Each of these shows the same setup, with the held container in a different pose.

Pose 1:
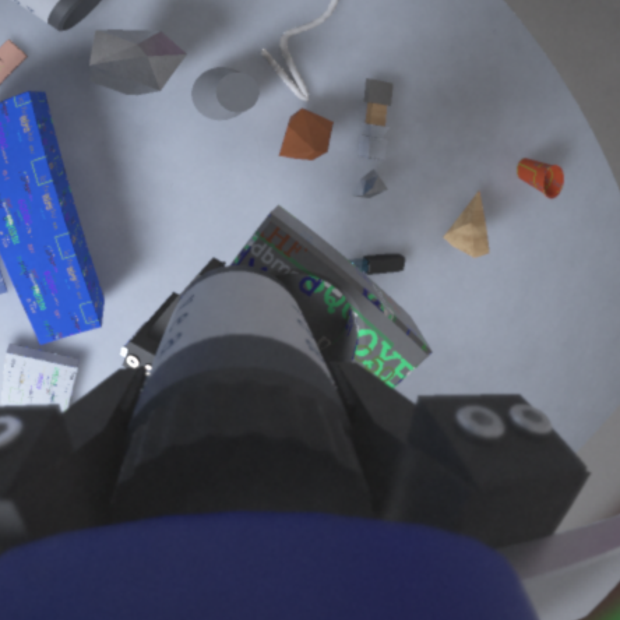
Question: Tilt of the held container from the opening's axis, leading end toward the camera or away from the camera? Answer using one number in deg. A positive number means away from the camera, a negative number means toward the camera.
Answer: 3
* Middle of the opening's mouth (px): (293, 339)

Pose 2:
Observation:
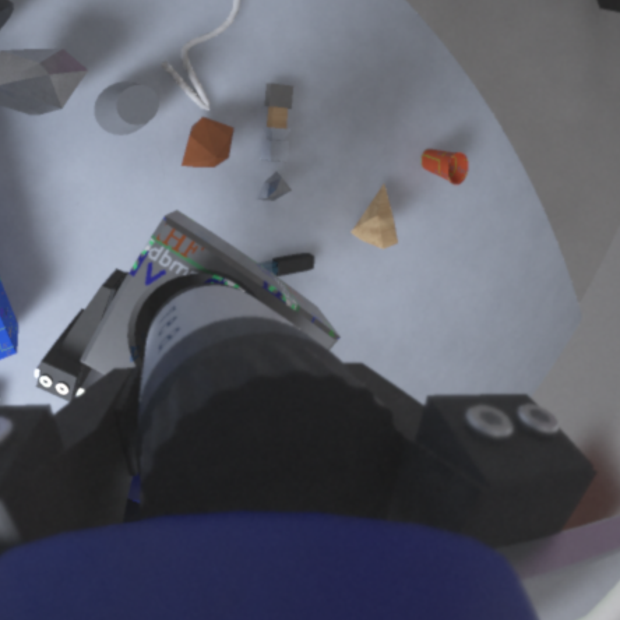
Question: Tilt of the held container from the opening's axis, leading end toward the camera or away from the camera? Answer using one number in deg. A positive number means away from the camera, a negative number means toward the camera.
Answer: 8
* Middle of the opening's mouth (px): (198, 339)

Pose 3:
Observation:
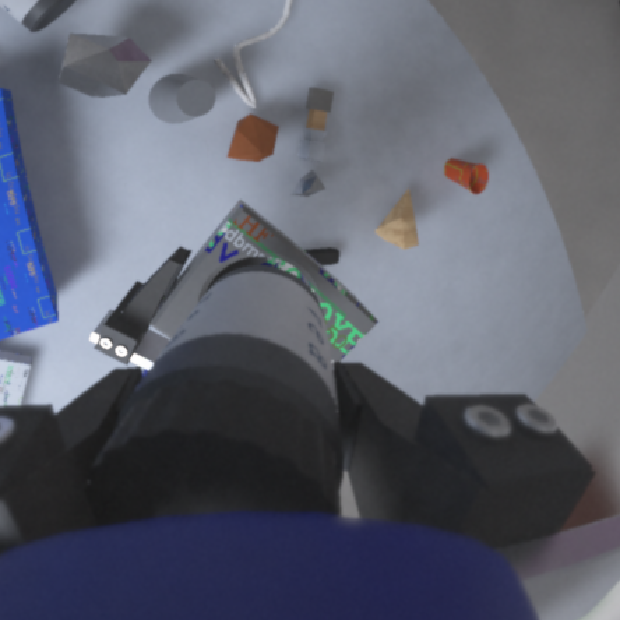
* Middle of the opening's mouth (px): (260, 313)

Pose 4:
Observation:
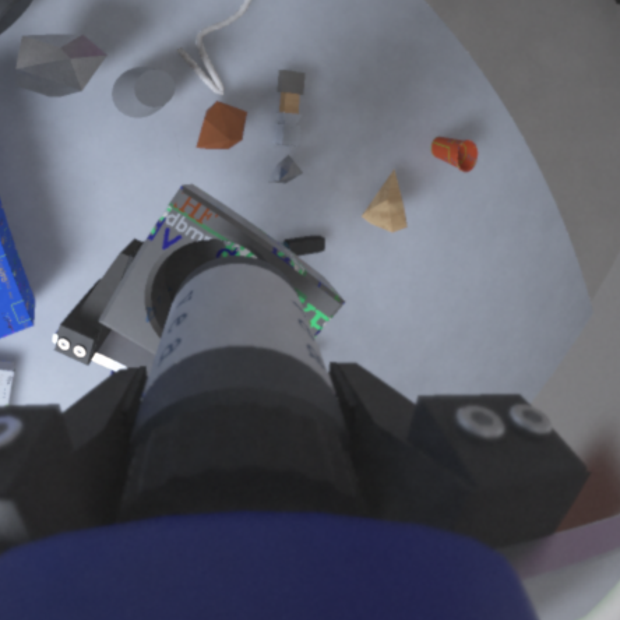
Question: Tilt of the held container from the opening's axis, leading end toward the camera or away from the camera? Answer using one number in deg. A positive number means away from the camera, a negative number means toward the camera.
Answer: -5
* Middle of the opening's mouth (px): (211, 301)
